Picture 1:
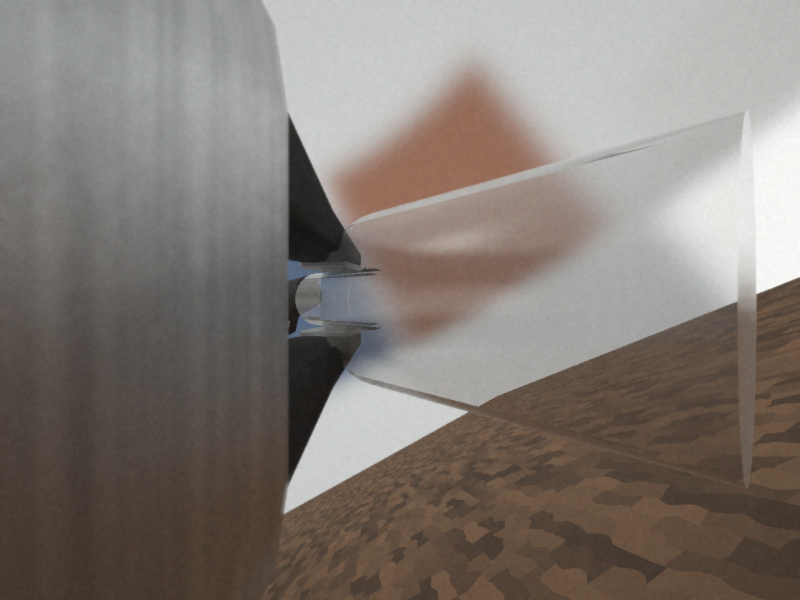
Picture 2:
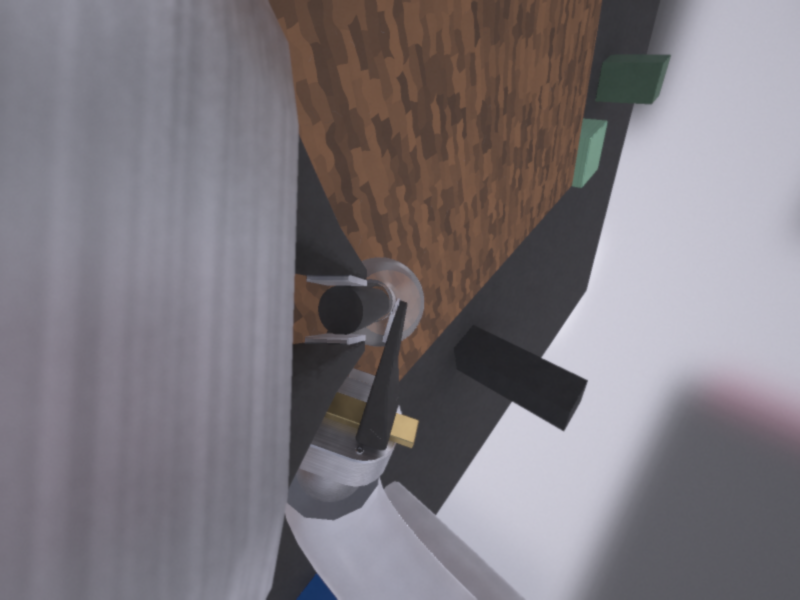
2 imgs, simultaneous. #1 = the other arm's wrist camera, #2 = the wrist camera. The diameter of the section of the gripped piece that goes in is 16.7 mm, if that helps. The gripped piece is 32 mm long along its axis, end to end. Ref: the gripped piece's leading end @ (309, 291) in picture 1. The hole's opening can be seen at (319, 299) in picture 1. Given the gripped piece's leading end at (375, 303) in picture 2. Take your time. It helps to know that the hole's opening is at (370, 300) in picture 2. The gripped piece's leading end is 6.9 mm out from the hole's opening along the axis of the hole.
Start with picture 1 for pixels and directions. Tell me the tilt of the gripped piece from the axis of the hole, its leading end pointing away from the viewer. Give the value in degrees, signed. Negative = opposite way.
11
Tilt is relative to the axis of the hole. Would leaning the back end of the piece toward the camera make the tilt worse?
Yes
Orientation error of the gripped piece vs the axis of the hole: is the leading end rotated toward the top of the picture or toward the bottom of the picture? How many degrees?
Up, 14°
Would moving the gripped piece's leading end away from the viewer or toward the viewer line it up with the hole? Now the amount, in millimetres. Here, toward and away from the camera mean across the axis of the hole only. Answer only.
Away, 0.1 mm
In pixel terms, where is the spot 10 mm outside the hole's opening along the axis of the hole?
(306, 299)
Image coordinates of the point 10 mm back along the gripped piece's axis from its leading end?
(294, 297)
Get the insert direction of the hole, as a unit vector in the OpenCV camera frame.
[0.69, 0.00, -0.72]
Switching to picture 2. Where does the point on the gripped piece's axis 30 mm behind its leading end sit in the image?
(343, 309)
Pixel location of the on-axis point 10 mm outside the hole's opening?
(368, 300)
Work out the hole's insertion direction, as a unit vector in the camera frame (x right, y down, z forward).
[0.02, 0.02, 1.00]
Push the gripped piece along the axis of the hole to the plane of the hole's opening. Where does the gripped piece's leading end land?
(377, 303)
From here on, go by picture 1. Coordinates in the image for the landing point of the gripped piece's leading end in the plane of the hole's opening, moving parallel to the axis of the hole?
(318, 291)
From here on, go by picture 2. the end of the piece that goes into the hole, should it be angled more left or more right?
left
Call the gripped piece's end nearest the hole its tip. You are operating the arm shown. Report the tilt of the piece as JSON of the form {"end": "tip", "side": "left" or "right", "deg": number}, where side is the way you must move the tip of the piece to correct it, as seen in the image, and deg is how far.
{"end": "tip", "side": "left", "deg": 17}
